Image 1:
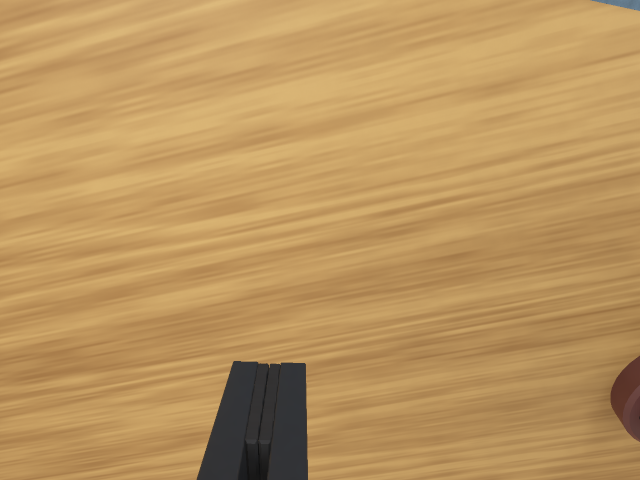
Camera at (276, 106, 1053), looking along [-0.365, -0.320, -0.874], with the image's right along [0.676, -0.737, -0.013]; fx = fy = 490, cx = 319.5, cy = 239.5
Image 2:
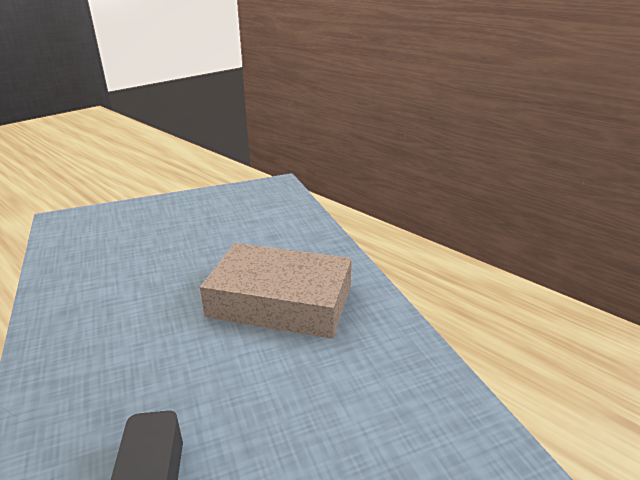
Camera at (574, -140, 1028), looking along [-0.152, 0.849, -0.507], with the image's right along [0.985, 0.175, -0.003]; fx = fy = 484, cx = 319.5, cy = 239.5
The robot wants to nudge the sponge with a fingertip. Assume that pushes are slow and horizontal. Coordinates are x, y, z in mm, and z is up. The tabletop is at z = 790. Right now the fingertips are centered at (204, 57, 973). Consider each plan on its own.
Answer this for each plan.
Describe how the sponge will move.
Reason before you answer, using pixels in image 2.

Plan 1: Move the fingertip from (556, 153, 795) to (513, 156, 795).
Center of mass: (279, 286)
Path: (365, 309) to (311, 300)
The line of the push goes through the center of mass.
That leaves almost no lever to turn it.
Answer: It slides along with almost no turn.

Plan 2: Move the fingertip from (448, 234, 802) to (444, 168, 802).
Center of mass: (279, 286)
Path: (258, 237) to (230, 276)
Looking along the push, its line passes 45 mm right of the center of mass.
Pushing on the right turns it counterclockwise.
Answer: It slides, and turns counterclockwise by about 25° (seen from above).

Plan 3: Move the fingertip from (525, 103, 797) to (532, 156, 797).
Center of mass: (279, 286)
Path: (313, 347) to (334, 301)
Looking along the push, its line passes 44 mm right of the center of mass.
Pushing on the right turns it counterclockwise.
Answer: It slides, and turns counterclockwise by about 35° (seen from above).

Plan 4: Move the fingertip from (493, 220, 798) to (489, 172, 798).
Center of mass: (279, 286)
Path: (301, 253) to (285, 283)
The line of the push goes through the center of mass.
That leaves almost no lever to turn it.
Answer: It slides along with almost no turn.

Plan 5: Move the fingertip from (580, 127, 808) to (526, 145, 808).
Center of mass: (279, 286)
Path: (396, 322) to (324, 298)
The line of the push goes through the center of mass.
That leaves almost no lever to turn it.
Answer: It slides along with almost no turn.

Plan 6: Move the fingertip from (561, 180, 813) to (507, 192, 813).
Center of mass: (279, 286)
Path: (376, 271) to (310, 256)
Looking along the push, its line passes 37 mm right of the center of mass.
Pushing on the right turns it counterclockwise.
Answer: It slides, and turns counterclockwise by about 30° (seen from above).
